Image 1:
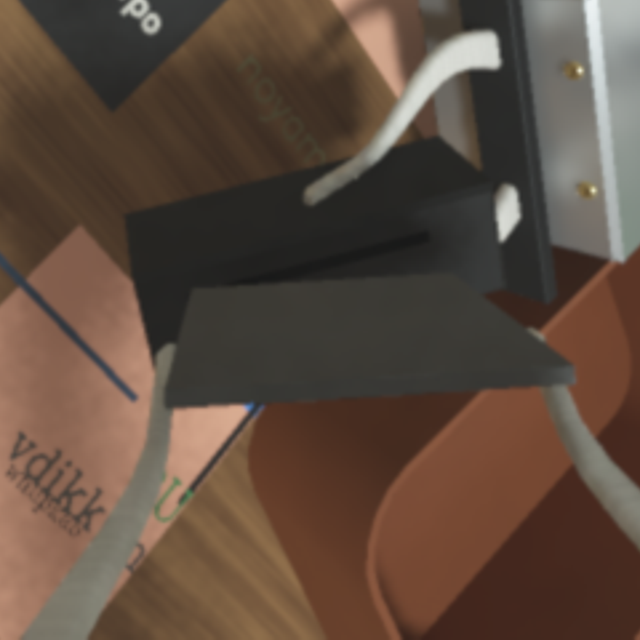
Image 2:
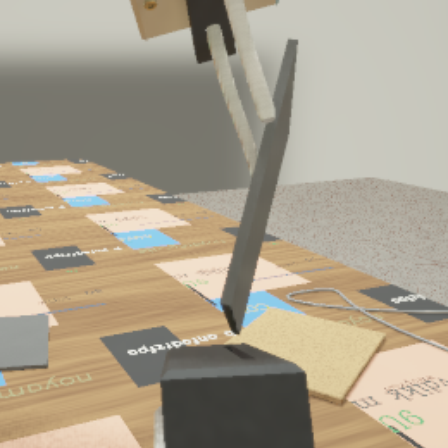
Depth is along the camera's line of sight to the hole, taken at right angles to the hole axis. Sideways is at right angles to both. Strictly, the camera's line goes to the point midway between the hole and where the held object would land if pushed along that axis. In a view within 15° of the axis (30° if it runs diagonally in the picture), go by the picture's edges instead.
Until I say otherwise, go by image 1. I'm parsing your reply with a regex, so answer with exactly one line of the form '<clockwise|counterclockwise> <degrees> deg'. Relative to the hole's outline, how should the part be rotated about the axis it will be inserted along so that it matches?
counterclockwise 9 deg
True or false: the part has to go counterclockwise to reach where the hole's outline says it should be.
True.
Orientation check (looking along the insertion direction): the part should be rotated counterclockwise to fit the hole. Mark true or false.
True
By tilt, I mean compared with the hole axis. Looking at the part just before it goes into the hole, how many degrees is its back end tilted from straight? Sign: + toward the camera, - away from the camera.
+21°
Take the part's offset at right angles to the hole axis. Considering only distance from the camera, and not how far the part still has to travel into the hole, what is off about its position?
It is too far from the camera
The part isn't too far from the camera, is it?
Yes, it is.
